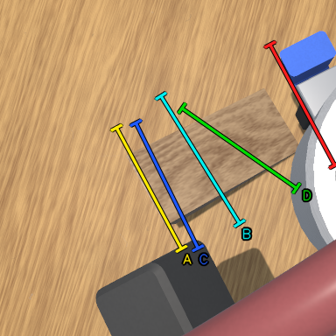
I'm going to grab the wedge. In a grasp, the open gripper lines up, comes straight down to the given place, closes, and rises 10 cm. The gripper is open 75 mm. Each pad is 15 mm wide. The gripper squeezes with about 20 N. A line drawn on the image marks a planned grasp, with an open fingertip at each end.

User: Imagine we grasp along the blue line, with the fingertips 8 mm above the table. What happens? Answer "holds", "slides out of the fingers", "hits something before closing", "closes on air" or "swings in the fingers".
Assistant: holds
